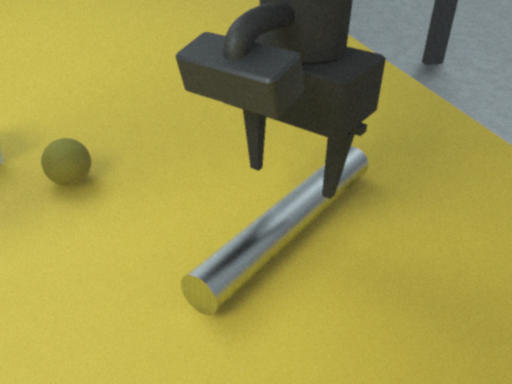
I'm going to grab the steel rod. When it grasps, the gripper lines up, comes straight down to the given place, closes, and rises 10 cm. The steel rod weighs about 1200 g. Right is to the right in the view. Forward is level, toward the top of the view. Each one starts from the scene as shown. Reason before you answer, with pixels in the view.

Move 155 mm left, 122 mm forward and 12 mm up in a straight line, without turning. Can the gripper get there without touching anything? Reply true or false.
Path of the gripper's tip: [290, 181] to [115, 94]
Height above the table: 44 mm to 57 mm
Nothing is in the way.
Answer: true

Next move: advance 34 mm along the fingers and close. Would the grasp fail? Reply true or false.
Open fingertips: [258, 206] and [318, 231]
Their height above the table: 10 mm
Way in: clear.
The fingers overlap it by 20 mm from their tips.
Width at the pads: 29 mm
Once gripped, the pads press on it head-on.
Weight: about 1200 g
Center of mass: [289, 216], 2 mm horizontally from the middle of where it's gripped
The pads can hold that.
Answer: false

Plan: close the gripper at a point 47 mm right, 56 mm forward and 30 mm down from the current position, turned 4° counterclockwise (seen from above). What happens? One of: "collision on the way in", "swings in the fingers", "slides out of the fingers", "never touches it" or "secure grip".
Open fingertips: [310, 167] and [369, 187]
Their height above the table: 15 mm
Way in: clear.
The fingers overlap it by 15 mm from their tips.
Width at the pads: 30 mm
Once gripped, the pads press on it about 5° from head-on.
Weight: about 1200 g
Center of mass: [289, 216], 75 mm horizontally from the middle of where it's gripped
That's more twist than the pads can resist.
Answer: swings in the fingers

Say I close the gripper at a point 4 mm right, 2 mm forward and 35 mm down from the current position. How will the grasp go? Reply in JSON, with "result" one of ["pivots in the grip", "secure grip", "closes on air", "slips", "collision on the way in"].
Open fingertips: [264, 205] and [324, 231]
Their height above the table: 9 mm
Way in: clear.
The fingers overlap it by 21 mm from their tips.
Width at the pads: 29 mm
Once gripped, the pads press on it head-on.
Weight: about 1200 g
Center of mass: [289, 216], 6 mm horizontally from the middle of where it's gripped
The pads can hold that.
Answer: {"result": "secure grip"}
